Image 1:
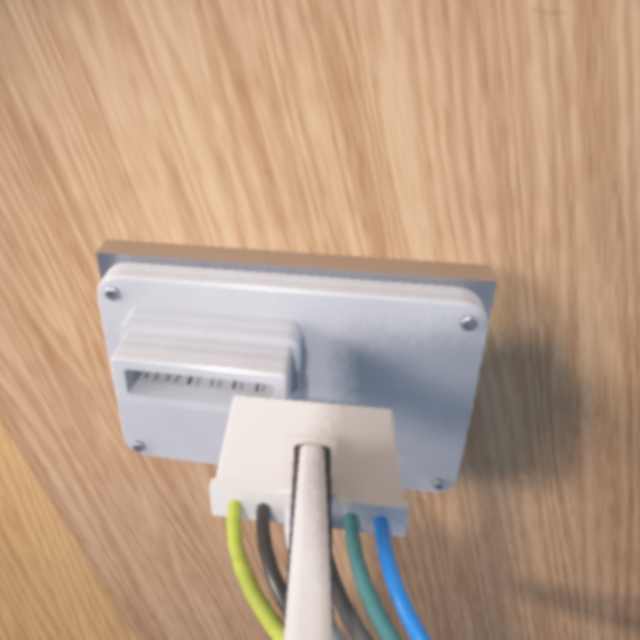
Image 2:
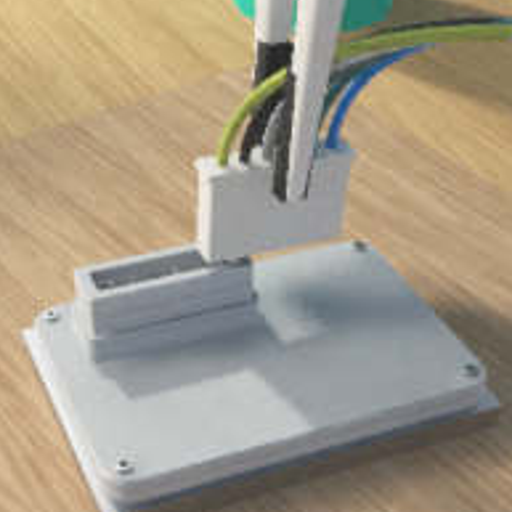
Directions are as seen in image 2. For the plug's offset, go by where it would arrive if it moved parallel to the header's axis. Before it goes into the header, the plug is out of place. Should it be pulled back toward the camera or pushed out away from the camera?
Pulled back

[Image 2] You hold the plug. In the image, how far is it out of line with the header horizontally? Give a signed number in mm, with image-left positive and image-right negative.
-28 mm
